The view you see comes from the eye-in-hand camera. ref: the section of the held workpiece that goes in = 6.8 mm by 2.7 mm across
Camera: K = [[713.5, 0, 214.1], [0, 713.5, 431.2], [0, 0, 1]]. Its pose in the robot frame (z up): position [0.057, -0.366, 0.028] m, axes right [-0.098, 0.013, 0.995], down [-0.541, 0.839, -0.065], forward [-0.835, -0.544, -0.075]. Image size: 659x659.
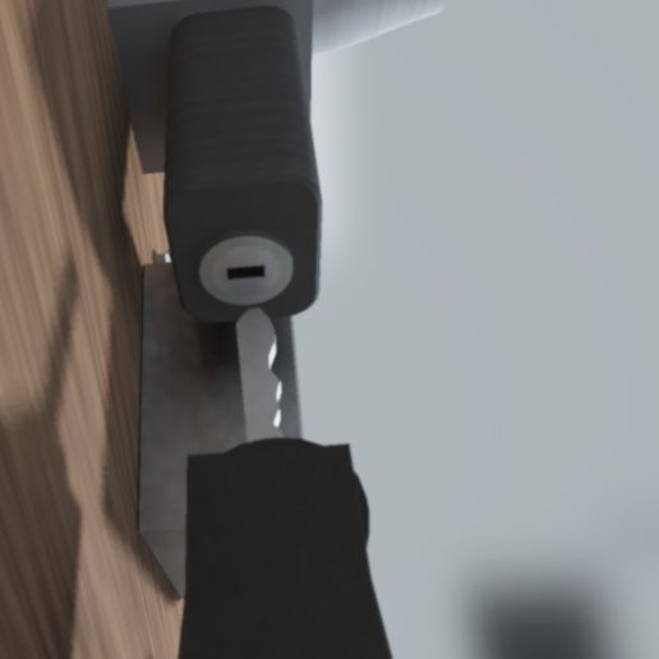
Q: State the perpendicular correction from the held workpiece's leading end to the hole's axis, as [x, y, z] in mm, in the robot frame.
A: [0.0, 0.0, -1.1]
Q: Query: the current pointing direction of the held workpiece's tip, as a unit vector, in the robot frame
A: [-0.03, -1.00, -0.04]
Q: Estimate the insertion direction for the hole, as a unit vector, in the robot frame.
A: [0.00, -1.00, 0.00]
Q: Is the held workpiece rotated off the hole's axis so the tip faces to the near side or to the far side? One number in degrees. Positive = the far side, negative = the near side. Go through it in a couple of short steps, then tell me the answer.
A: Tip at [254, 313]
20 mm back along its center line: [264, 402]
If it were straight, that would be at [259, 405]
The difference has a component of 2.2 px to the near side
At about 3.52 px/mm, that's 2.2 / 3.52 = 0.6 mm
Its tail end leans asin(0.6 / 20) = 2° that way, so its tip points to the far side
Answer: 2
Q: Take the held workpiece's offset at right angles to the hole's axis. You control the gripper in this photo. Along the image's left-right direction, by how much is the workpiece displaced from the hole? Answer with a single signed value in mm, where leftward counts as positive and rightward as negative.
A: -1.1 mm
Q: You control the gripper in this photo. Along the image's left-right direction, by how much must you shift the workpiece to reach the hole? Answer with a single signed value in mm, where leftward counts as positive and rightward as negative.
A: +1.1 mm
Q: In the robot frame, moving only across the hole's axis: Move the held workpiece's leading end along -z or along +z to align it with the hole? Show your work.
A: Move right ≈ -1.1 mm, along [-0.02, 0.00, 1.00]
Move to the far side ≈ 0.0 mm, along [-1.00, 0.00, -0.02]
z: -1.1 × 1.0 + 0.0 × -0.02 = -1.1 mm
Answer: -z
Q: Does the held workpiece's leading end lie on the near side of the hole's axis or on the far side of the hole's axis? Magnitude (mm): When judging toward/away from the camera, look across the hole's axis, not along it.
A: 0.0 mm
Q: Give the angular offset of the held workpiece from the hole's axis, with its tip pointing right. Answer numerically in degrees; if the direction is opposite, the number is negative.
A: -2
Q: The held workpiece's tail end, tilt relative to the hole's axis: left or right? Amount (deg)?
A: 2 degrees right
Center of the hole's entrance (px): [246, 272]
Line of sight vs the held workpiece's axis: 46 degrees
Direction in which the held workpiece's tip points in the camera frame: [-0.05, -0.82, 0.57]
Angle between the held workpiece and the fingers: 3 degrees
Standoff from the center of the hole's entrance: 10.5 mm
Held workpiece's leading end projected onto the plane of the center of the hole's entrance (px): [252, 271]
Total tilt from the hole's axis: 3 degrees
